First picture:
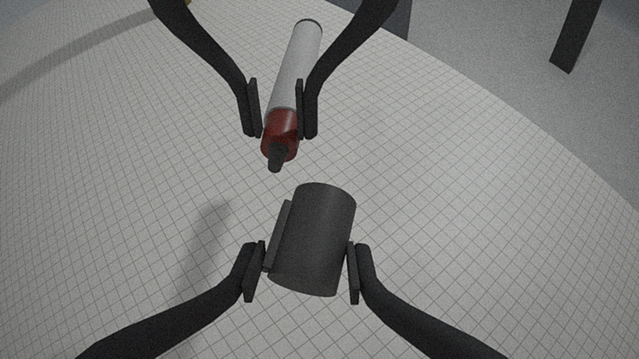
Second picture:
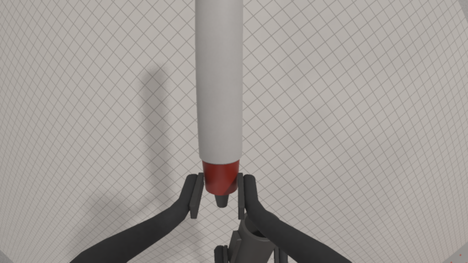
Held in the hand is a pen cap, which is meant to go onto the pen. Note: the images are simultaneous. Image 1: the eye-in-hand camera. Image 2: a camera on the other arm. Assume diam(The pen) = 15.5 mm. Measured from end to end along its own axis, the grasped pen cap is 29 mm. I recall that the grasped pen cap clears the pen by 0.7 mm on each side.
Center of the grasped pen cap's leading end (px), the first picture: (325, 199)
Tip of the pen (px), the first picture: (274, 168)
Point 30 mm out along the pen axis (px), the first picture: (258, 243)
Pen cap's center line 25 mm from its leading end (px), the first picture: (305, 272)
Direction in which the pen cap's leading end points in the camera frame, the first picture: [0.24, -0.82, 0.52]
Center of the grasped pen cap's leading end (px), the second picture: (262, 223)
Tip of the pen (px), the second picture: (222, 205)
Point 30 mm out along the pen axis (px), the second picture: (223, 251)
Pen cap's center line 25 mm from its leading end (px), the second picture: (251, 253)
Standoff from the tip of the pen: 11.6 mm
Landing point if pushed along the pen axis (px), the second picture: (263, 204)
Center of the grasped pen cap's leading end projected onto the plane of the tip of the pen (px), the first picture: (327, 172)

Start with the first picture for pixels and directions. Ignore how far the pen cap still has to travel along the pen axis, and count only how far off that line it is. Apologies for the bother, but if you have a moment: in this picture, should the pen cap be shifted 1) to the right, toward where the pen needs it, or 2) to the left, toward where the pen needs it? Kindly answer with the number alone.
2

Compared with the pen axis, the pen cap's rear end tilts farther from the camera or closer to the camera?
Farther

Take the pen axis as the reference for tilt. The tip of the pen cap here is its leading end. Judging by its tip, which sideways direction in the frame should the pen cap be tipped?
Left

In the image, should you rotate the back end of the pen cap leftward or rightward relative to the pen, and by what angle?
Rightward, 8.5°

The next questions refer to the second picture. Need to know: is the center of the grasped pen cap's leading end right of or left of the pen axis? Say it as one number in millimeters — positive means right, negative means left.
18.6

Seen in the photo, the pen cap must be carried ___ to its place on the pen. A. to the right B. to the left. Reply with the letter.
B
